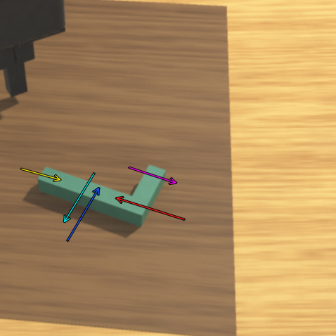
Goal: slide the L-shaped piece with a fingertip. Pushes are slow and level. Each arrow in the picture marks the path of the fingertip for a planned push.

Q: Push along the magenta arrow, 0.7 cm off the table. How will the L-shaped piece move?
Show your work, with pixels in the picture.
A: The push goes from (129, 167) to (175, 182).
In the picture, it goes mostly right.
The center of mass is at (108, 194).
The push's line passes above the center of mass.
Pushing right, above the center of mass, turns it clockwise.
Answer: It slides, and turns clockwise by about 25° (seen from above).
